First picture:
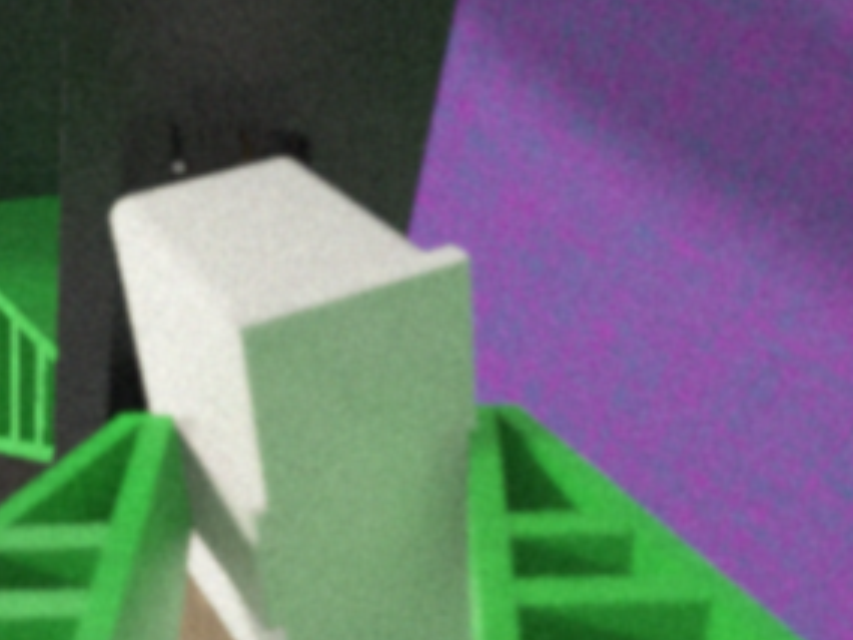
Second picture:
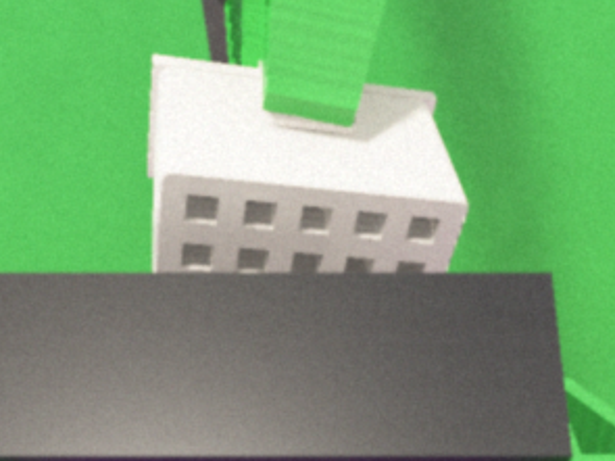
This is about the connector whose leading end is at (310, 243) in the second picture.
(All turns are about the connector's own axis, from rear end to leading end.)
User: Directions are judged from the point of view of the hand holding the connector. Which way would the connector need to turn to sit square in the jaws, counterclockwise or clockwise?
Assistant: clockwise

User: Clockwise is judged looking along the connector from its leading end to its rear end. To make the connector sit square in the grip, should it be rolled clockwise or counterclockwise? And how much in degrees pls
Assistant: counterclockwise, 2°

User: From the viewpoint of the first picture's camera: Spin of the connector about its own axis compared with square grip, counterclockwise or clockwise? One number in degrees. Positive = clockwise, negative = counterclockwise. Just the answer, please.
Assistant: -2

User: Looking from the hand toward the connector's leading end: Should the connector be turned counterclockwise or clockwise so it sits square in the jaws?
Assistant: clockwise
